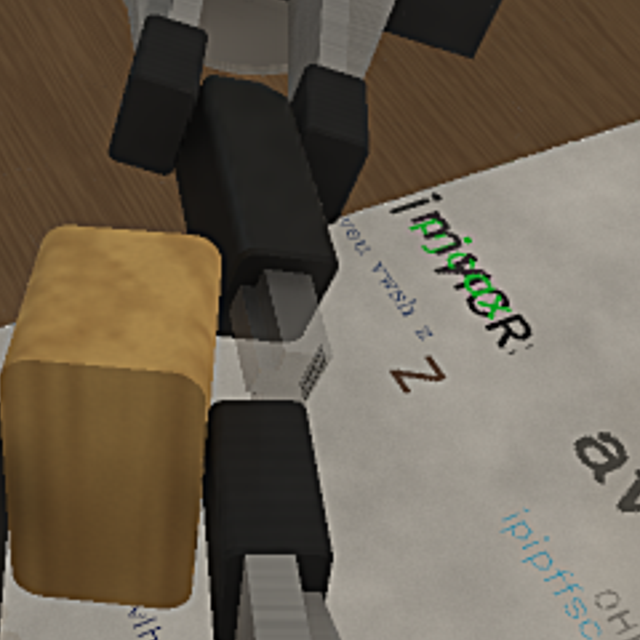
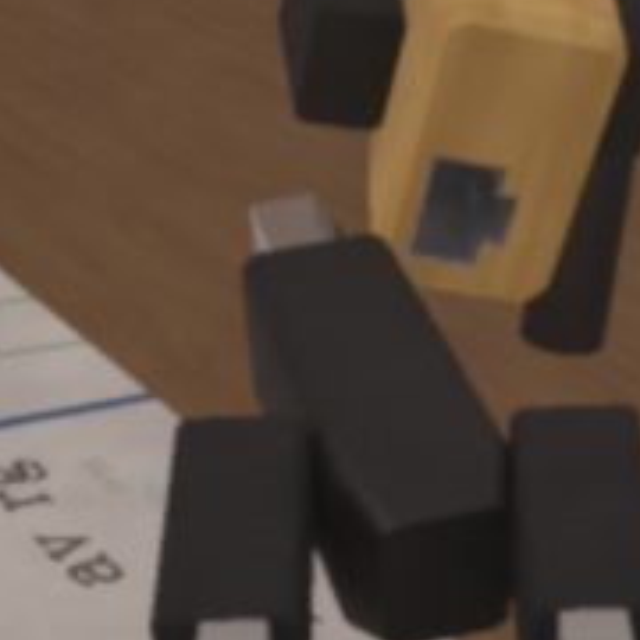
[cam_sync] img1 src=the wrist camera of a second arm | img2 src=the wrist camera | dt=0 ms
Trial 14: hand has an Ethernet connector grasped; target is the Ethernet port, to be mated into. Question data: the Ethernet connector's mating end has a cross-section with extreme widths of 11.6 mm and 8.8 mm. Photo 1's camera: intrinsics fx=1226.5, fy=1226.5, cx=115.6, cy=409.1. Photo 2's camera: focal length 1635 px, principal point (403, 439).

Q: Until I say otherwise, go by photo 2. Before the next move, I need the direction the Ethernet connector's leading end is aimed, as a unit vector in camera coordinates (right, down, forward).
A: [-0.28, -0.55, 0.79]

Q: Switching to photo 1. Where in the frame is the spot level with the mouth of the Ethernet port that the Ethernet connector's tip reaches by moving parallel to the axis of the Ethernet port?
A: (291, 420)

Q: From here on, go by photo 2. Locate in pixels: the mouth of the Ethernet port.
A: (455, 212)

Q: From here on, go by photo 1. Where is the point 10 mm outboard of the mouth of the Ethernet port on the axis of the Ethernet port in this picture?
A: (158, 337)

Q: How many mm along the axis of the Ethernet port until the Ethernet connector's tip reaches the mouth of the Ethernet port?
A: 7.1 mm

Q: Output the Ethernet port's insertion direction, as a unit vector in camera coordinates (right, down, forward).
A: [-0.13, 0.65, -0.75]

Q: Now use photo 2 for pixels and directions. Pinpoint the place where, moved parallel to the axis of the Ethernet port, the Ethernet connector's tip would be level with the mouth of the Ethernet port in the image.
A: (288, 210)

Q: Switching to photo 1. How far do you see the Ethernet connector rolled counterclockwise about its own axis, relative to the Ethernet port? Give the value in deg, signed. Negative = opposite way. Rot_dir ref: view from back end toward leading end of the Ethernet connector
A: 14

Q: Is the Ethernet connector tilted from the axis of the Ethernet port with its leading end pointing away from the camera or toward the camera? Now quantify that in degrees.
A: away, 10°

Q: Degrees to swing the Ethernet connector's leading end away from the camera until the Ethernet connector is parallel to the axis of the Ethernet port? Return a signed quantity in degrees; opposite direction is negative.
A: -10

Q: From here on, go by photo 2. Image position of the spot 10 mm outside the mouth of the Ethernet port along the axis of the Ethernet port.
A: (460, 266)

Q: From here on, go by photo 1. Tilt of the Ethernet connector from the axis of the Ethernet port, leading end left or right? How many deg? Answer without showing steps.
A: right, 13°

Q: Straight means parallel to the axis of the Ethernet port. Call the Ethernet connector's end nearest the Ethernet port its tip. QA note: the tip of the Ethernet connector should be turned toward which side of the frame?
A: Left

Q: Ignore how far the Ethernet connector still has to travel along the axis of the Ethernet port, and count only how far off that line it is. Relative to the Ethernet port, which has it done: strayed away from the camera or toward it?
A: away

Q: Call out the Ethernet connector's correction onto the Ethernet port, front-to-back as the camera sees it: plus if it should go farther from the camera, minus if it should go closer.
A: -3.4 mm

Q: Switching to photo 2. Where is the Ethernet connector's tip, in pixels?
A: (285, 248)

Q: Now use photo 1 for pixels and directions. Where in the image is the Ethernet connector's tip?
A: (292, 384)

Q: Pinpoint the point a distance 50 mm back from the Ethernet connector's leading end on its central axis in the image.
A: (231, 137)

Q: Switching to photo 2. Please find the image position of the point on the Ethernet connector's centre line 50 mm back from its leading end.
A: (422, 530)

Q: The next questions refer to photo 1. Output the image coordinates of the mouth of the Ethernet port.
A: (150, 386)

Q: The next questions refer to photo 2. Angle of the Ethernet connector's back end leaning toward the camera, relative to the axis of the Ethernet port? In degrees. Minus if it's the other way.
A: 7

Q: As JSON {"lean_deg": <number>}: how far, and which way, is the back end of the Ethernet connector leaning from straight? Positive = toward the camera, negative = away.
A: {"lean_deg": 7}
